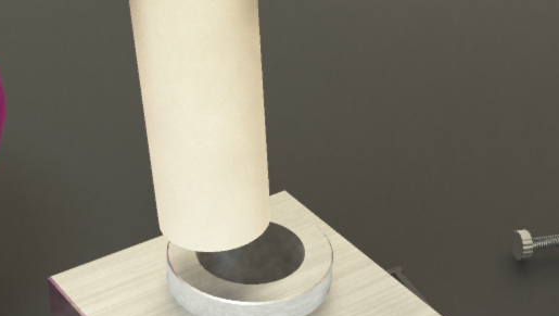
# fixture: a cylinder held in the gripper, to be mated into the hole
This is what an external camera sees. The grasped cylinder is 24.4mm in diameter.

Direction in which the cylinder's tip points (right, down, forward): [0.00, 0.79, 0.61]
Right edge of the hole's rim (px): (305, 251)
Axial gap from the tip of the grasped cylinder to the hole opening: 1.03 cm
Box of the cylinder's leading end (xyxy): [159, 186, 270, 251]
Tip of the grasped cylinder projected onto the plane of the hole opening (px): (214, 255)
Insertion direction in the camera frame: [-0.08, 0.80, 0.60]
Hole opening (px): (250, 250)
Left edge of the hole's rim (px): (195, 249)

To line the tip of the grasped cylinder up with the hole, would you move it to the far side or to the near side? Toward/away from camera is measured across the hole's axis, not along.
Far side

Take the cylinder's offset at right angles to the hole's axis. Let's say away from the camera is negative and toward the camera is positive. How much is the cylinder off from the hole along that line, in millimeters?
+2.1 mm

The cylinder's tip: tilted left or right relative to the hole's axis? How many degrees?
Right, 4.9°

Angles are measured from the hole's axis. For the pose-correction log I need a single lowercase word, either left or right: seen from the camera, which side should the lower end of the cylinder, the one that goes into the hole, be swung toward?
left
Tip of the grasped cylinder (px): (215, 218)
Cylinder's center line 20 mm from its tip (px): (207, 140)
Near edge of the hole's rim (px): (250, 284)
